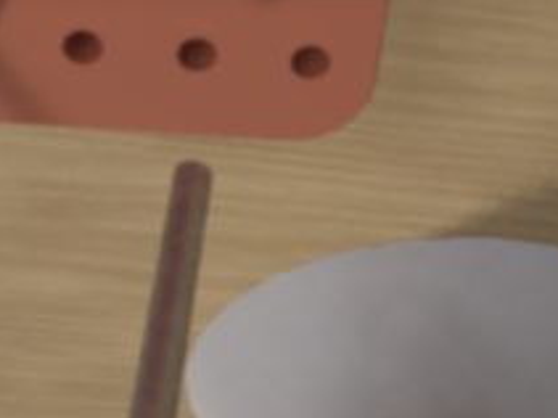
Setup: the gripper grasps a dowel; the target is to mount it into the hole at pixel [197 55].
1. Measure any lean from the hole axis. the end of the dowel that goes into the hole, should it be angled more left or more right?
left

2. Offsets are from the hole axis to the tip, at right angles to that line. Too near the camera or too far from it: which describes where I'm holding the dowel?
Too far from it.

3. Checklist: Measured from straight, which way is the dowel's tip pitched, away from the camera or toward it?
The tip is pitched 8.6° toward the camera.
